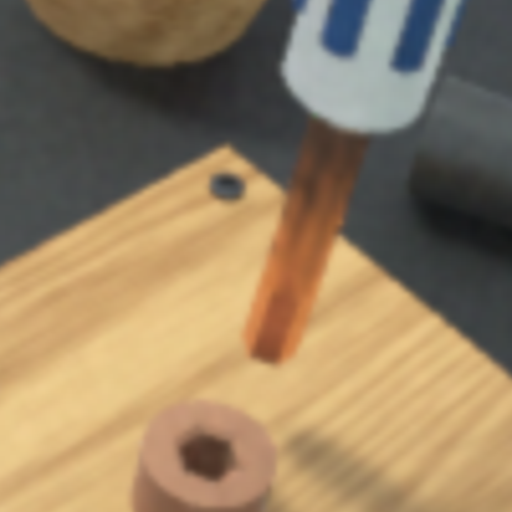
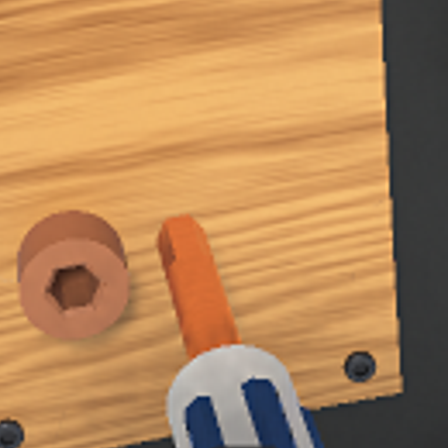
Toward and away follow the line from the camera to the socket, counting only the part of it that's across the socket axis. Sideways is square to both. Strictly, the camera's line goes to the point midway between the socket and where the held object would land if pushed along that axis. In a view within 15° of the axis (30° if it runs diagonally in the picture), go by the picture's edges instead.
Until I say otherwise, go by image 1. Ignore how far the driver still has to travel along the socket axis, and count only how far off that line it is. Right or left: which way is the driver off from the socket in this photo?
It's off to the right.
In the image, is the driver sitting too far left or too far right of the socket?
Right
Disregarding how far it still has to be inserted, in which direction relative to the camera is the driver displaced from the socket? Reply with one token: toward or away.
away
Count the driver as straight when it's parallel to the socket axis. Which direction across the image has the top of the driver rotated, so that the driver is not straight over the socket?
Right
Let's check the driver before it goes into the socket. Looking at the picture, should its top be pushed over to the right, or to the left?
Left
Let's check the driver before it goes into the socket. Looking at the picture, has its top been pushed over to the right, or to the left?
Right
